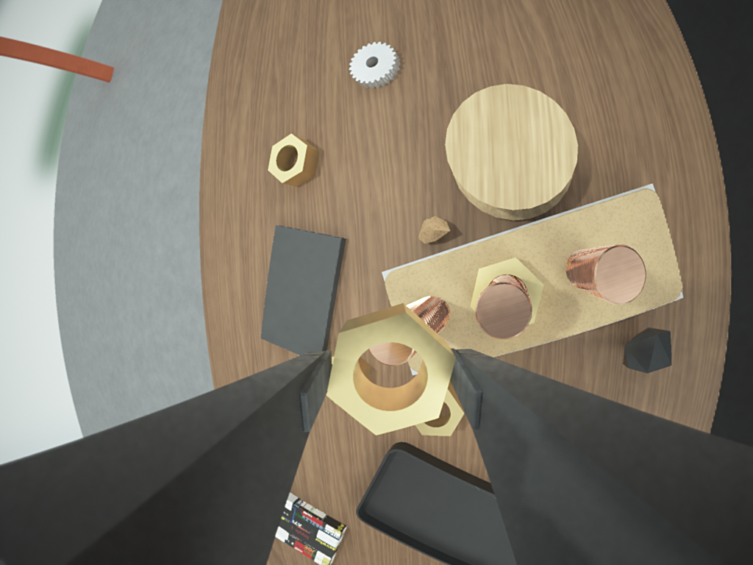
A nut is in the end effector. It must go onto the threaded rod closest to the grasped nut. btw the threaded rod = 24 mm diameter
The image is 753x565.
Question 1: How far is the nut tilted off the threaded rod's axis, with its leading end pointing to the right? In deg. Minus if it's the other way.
-21.0

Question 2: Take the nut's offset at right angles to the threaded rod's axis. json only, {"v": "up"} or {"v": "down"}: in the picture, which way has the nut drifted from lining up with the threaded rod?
{"v": "down"}

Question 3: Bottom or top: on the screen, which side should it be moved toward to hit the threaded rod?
top

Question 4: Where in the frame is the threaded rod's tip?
[389, 341]

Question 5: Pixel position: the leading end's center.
[390, 358]

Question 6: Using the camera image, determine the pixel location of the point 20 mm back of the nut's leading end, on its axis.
[390, 377]

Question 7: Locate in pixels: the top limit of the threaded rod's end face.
[389, 317]

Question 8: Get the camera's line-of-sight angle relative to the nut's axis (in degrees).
18.0°

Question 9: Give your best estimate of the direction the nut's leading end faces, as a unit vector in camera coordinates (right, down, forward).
[0.04, -0.09, 1.00]

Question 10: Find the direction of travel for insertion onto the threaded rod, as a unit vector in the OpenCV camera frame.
[0.39, -0.07, 0.92]

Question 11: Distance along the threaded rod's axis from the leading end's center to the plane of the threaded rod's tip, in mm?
19 mm

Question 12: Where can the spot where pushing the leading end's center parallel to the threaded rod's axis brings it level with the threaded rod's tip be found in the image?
[406, 346]

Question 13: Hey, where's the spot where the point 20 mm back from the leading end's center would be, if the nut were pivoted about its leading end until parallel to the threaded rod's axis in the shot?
[368, 375]
